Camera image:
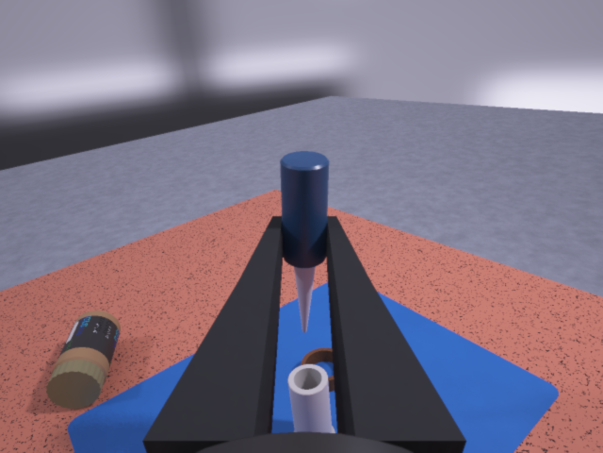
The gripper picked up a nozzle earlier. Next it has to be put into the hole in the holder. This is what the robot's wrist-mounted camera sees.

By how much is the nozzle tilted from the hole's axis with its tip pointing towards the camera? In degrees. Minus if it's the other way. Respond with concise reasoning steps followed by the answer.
Tip at (304, 331)
50 mm back along its center line: (304, 256)
If it were straight, that would be at (296, 251)
The difference has a component of 4.6 px towards the camera
At about 0.98 px/mm, that's 4.6 / 0.98 = 4.7 mm
Its back end leans asin(4.7 / 50) = 5° that way, so its tip points away from the camera
So: -5
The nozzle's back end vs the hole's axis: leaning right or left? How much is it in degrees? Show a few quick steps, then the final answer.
Tip at (304, 331)
50 mm back along its center line: (304, 256)
If it were straight, that would be at (296, 251)
The difference has a component of 7.8 px right
At about 2.02 px/mm, that's 7.8 / 2.02 = 3.9 mm
Its back end leans asin(3.9 / 50) = 4° that way, so its tip points left
So: Right, 4°
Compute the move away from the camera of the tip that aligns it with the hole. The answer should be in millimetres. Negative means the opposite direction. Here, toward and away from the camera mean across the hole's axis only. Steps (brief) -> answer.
Tip at (304, 331), hole at (307, 378)
Gap along the axis ≈ 37.3 mm
Pushed straight in, it lands at (309, 380)
Its miss has a component of 2.6 px towards the camera
Scale that way ≈ 1.28 px/mm
Offset = 2.6 / 1.28 = 2.0 mm
So: 2.0
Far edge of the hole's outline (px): (306, 368)
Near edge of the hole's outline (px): (308, 389)
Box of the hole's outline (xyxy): [293, 368, 321, 389]
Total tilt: 7°
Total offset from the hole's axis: 2.3 mm
